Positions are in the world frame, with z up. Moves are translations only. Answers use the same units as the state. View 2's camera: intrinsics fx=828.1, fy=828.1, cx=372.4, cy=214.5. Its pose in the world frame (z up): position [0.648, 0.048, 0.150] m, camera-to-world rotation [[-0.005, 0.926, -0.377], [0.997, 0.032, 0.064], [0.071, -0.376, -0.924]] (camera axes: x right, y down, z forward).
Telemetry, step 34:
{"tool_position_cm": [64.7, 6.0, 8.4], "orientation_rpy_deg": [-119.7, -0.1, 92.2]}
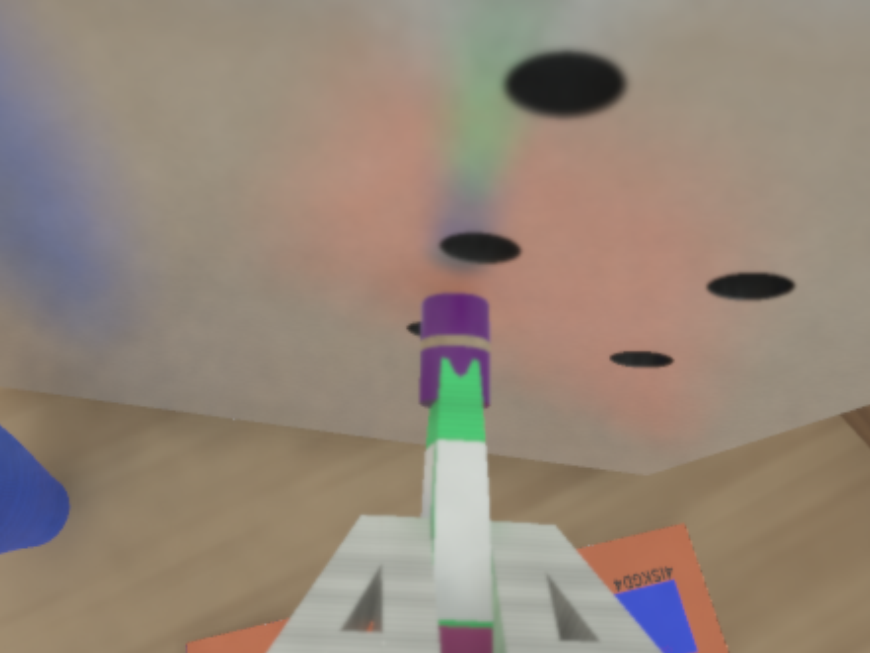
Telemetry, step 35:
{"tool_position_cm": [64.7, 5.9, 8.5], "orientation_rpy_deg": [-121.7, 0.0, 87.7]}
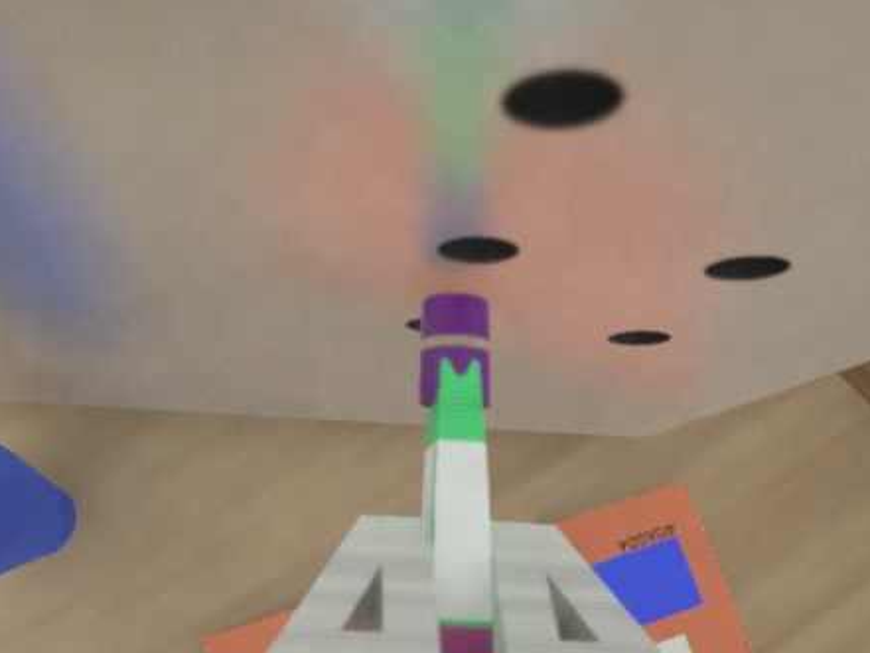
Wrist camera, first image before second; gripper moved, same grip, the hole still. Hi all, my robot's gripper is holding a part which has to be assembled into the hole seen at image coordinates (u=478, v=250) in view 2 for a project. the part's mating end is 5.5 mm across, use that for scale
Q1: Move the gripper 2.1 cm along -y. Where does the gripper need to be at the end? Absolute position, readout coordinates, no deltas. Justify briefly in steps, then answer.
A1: Now at [64.7, 5.9, 8.5]
Move by [0.0, -2.1, 0.0]
x: 64.7 + 0.0 = 64.7
y: 5.9 - 2.1 = 3.8
z: 8.5 + 0.0 = 8.5
Final answer: [64.7, 3.8, 8.5]
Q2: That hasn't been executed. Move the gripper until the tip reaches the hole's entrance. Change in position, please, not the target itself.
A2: [-0.2, 0.1, 0.7]
